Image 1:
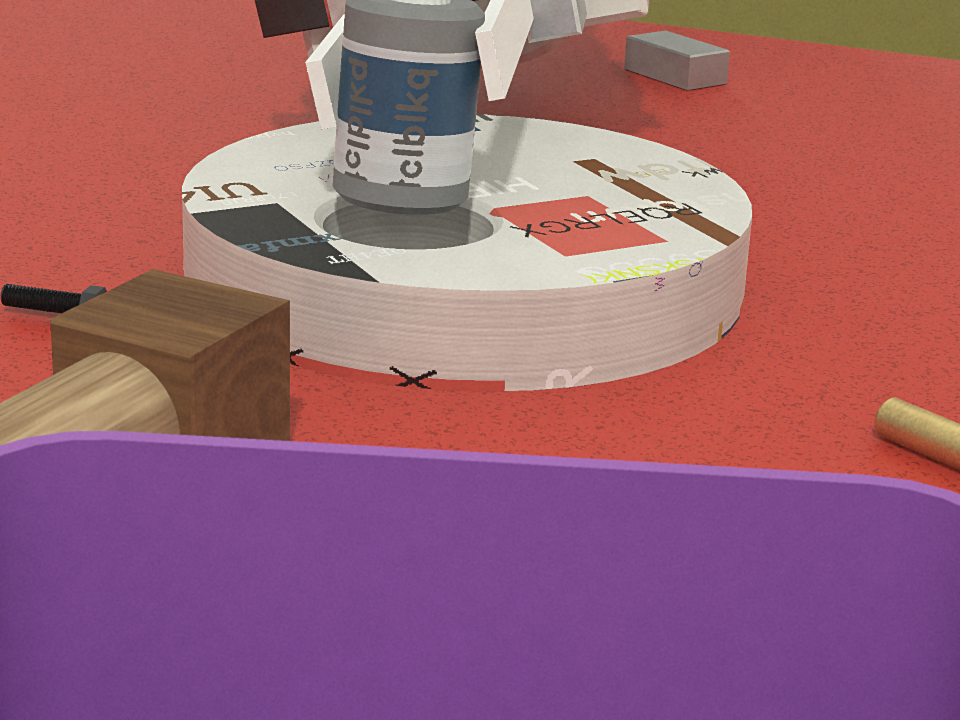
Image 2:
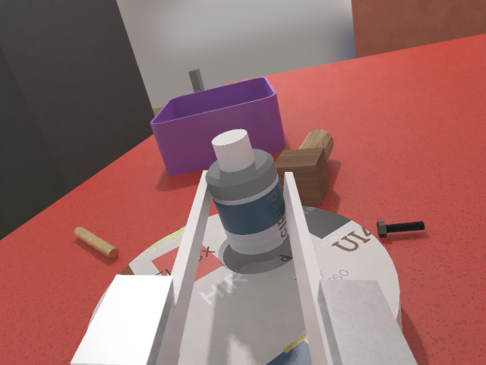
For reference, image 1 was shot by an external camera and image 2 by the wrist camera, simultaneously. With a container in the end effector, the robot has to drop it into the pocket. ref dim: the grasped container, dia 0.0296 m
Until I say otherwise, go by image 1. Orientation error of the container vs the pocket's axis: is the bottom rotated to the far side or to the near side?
Near side
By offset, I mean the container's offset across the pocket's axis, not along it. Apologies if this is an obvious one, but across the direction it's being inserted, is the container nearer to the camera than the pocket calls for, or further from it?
further
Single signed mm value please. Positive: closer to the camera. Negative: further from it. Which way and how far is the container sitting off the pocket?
-3
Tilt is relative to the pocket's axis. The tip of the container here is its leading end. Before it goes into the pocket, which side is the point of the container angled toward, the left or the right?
It's angled toward the left.
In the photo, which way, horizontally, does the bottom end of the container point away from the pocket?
Left
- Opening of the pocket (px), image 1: (408,217)
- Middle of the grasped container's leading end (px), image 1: (399,199)
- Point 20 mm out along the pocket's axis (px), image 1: (410,128)
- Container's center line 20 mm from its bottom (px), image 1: (407,108)
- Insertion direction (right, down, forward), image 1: [-0.04, 0.92, 0.39]
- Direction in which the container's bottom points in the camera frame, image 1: [-0.09, 0.94, 0.32]
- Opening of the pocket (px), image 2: (259,245)
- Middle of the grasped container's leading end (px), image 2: (262,243)
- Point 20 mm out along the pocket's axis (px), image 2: (250,210)
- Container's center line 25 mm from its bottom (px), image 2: (249,199)
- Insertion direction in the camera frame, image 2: [0.22, 0.89, 0.40]
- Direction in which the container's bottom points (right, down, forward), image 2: [0.27, 0.84, 0.46]
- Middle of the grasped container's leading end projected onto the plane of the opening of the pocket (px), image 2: (264,248)
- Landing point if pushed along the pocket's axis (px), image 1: (399,212)
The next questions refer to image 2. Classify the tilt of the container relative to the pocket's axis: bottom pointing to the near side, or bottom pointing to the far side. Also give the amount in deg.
4 degrees to the far side
